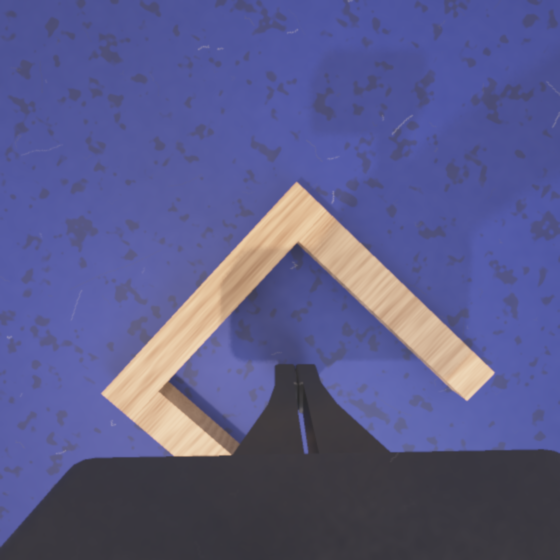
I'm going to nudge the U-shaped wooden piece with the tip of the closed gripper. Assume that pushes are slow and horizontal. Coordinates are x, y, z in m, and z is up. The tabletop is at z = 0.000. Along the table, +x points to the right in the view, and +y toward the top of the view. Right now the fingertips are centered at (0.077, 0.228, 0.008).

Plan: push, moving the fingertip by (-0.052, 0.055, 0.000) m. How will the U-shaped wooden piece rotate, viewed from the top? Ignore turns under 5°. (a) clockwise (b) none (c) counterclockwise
b

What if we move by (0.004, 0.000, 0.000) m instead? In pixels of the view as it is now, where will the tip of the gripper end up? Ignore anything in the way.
(302, 377)
